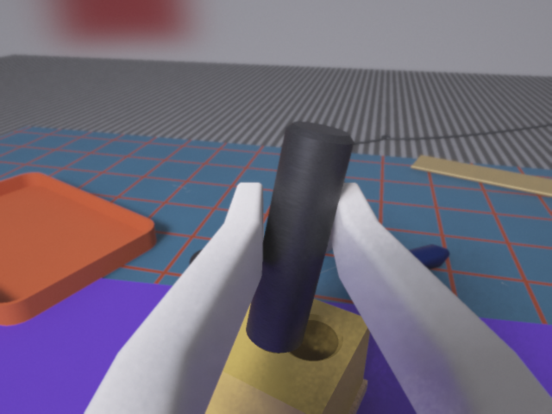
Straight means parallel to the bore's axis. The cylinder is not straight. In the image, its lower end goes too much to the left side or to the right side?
left
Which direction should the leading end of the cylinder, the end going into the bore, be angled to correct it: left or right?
right
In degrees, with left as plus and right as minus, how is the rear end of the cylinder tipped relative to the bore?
-10°
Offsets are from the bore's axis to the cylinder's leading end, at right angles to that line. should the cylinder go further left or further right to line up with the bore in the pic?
further right
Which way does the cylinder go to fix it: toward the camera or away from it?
Away from the camera, 12.7 mm.
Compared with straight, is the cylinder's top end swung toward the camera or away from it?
The top end is swung away from the camera.
